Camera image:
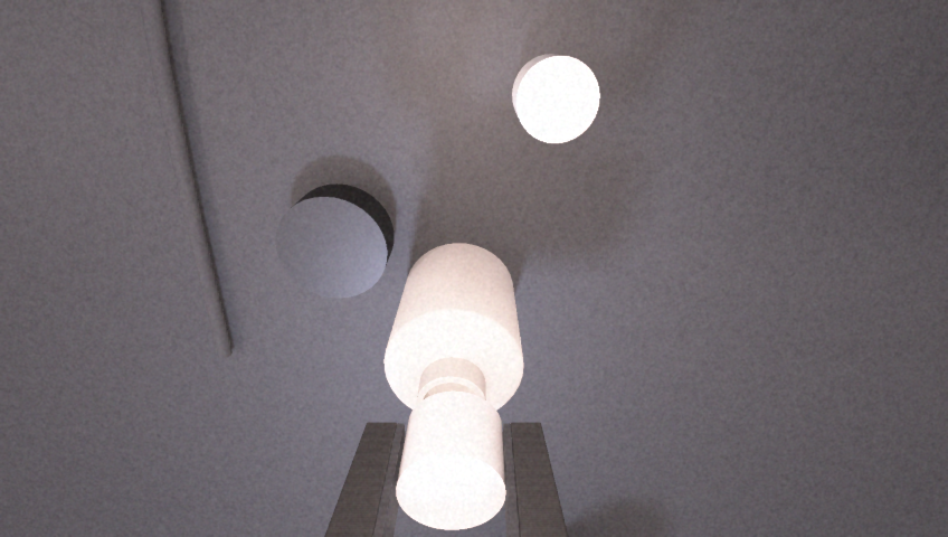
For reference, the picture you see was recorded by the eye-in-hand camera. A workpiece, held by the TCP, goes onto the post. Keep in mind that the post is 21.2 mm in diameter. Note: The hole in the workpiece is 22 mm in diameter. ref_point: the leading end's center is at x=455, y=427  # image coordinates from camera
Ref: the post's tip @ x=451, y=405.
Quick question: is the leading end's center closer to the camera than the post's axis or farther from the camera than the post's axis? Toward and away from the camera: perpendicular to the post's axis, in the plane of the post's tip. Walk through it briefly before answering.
Leading end at x=455, y=427, post at x=451, y=405
Gap along the axis ≈ 9.8 mm
Pushed straight on, it lands at x=456, y=402
Its miss has a component of 2.8 px closer to the camera
Scale that way ≈ 2.55 px/mm
Offset = 2.8 / 2.55 = 1.1 mm
Answer: closer
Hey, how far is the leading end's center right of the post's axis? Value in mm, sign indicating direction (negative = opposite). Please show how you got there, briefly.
Leading end at x=455, y=427, post at x=451, y=405
Gap along the axis ≈ 9.8 mm
Pushed straight on, it lands at x=456, y=402
Its miss has a component of 5.2 px right
Scale that way ≈ 3.31 px/mm
Offset = 5.2 / 3.31 = 1.6 mm
Answer: 1.6
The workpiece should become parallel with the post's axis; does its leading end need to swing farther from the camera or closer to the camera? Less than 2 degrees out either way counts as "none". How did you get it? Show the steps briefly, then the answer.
If it were straight, the workpiece would be seen about 45° from end-on
It's seen about 45° from end-on
Its back end leans 45 - 45 = 0°
Answer: none
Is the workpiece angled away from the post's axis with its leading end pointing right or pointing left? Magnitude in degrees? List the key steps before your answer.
Leading end at x=455, y=427
20 mm back along its center line: x=451, y=488
If it were straight, that would be at x=451, y=488
The difference has a component of 0.0 px right
At about 4.09 px/mm, that's 0.0 / 4.09 = 0.0 mm
Its back end leans asin(0.0 / 20) = 0° that way
Answer: 0 degrees
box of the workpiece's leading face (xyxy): [408, 390, 501, 460]
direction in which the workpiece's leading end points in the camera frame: [0.00, -0.43, 0.90]
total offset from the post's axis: 1.9 mm
